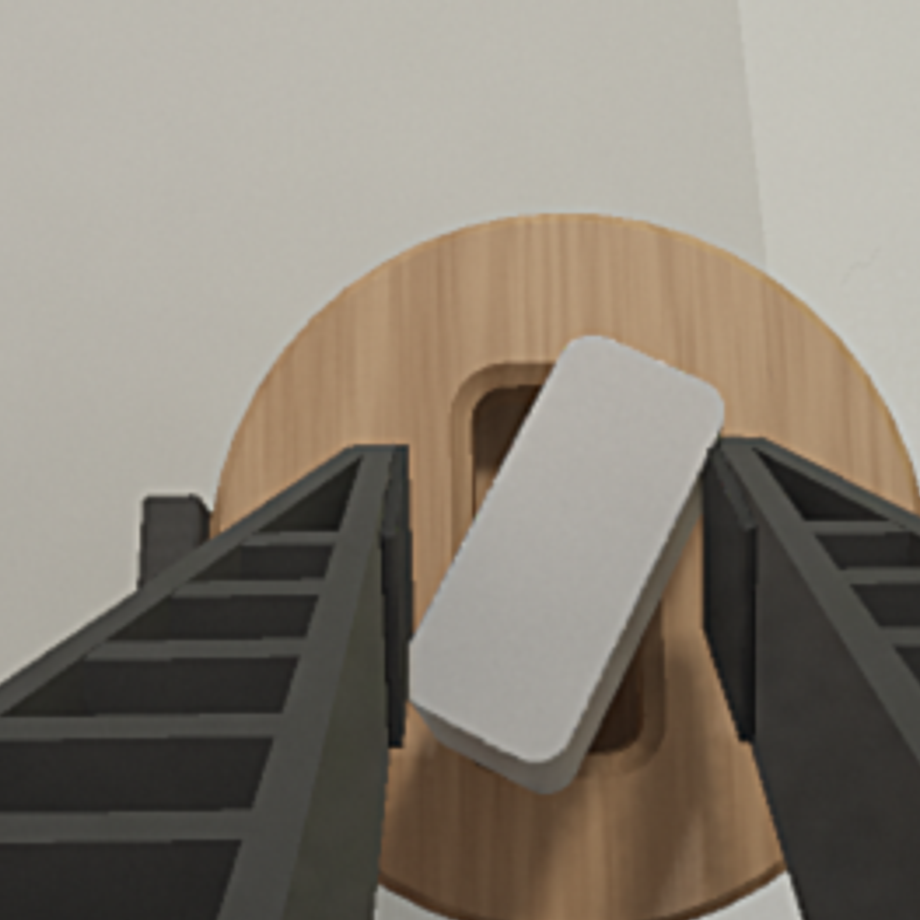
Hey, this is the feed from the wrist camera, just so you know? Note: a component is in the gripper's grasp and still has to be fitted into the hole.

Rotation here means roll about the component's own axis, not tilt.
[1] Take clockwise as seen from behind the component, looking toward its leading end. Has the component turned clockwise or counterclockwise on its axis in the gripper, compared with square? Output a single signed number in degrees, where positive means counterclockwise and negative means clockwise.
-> -28
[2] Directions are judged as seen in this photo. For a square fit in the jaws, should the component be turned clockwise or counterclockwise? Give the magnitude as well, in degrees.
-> 28° counterclockwise
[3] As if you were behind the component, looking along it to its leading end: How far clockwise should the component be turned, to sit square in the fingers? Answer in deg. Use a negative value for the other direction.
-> -28
